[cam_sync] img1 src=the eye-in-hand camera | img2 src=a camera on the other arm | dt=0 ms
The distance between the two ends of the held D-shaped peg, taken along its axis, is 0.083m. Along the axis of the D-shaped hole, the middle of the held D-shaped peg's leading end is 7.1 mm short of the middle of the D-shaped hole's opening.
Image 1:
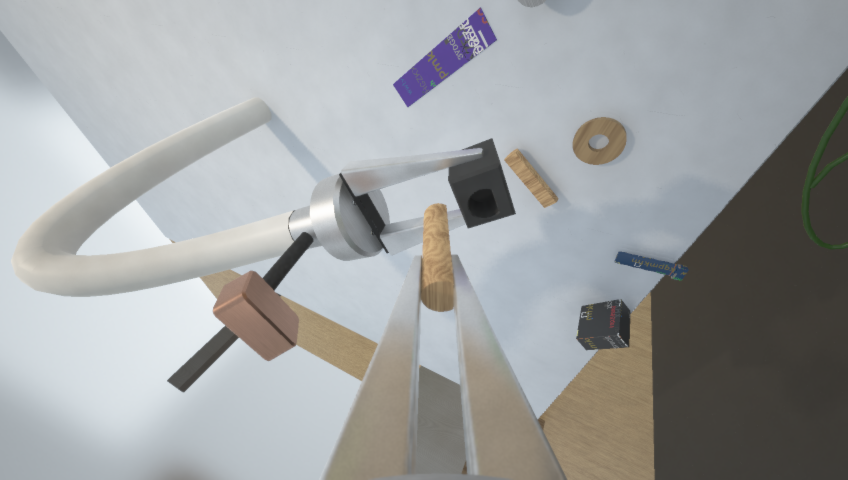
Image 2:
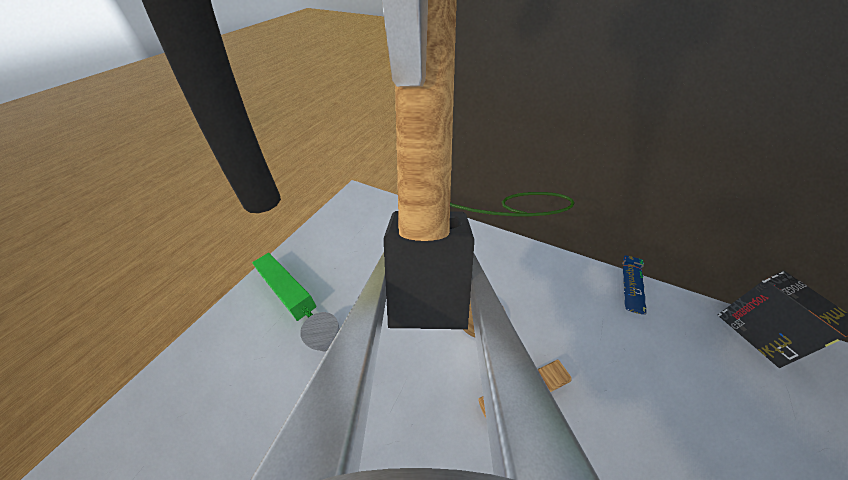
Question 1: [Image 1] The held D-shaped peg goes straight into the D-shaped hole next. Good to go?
Not yet. Tilt the held D-shaped peg's tail end 4 degrees to the left, pivoting on its leading end. Roll it 21 degrees anticlockwise, as seen from its tail end. Shift the held D-shaped peg 33.9 mm to the right and 3.7 mm nearer to the camera. Then slide it straight in.
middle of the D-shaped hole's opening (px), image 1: [485, 204]
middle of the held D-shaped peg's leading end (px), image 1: [438, 216]
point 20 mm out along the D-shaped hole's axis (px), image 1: [487, 218]
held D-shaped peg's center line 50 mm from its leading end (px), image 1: [439, 257]
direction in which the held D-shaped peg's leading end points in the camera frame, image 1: [0.02, -0.55, 0.83]
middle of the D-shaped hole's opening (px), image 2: [437, 221]
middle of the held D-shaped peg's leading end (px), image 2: [424, 232]
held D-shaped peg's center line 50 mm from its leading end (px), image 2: [424, 101]
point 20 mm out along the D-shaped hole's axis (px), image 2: [438, 183]
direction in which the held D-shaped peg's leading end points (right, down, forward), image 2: [0.00, 0.94, 0.33]
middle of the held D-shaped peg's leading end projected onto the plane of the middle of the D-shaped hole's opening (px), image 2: [423, 247]
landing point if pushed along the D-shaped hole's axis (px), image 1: [438, 211]

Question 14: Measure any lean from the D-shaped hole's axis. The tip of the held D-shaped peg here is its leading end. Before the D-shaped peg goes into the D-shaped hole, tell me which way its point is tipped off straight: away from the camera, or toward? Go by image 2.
Toward
